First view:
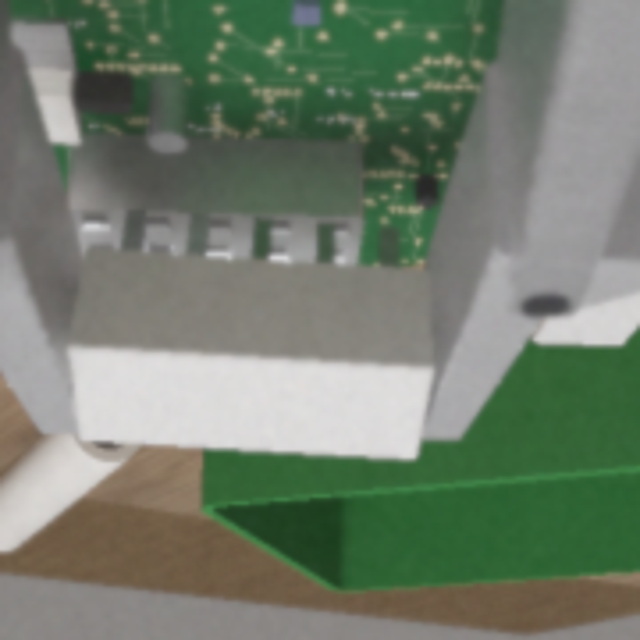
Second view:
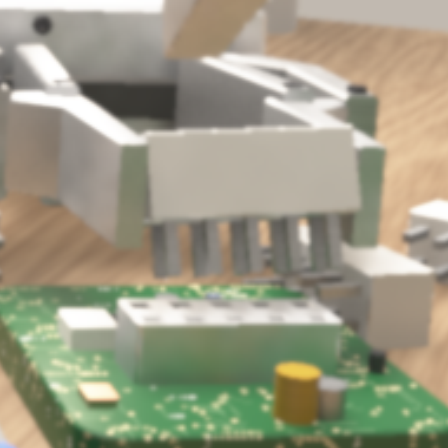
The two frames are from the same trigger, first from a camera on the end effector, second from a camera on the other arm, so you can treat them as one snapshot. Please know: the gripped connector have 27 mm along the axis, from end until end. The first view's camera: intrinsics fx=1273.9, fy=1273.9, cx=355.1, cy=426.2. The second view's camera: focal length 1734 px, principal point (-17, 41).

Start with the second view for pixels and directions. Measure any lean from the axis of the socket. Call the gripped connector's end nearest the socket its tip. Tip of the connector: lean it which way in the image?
Left

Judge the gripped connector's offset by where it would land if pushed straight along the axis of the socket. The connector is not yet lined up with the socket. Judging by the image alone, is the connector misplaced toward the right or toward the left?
Toward the right

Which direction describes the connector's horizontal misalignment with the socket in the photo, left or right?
Right

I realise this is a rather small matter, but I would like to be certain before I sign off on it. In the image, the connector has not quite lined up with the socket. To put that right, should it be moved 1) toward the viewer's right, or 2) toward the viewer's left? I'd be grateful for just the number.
2

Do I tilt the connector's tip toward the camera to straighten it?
No.

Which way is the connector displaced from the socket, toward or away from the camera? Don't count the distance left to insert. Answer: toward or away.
away

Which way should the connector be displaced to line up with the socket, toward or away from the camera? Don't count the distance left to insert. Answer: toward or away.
toward

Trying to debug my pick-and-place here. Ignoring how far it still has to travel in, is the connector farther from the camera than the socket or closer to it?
Farther
